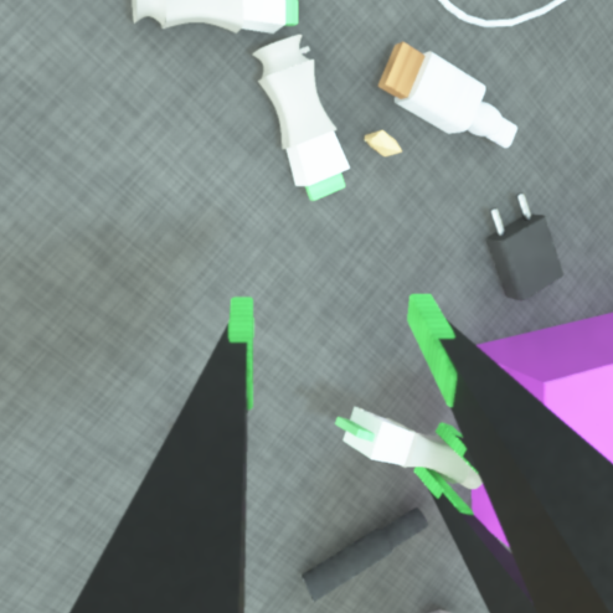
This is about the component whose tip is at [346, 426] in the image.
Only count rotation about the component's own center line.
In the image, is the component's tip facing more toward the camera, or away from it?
toward
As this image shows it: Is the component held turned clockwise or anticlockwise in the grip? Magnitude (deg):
15.0° anticlockwise
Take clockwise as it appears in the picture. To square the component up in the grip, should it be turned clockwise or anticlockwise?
clockwise
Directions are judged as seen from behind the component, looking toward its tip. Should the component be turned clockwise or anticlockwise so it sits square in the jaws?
anticlockwise
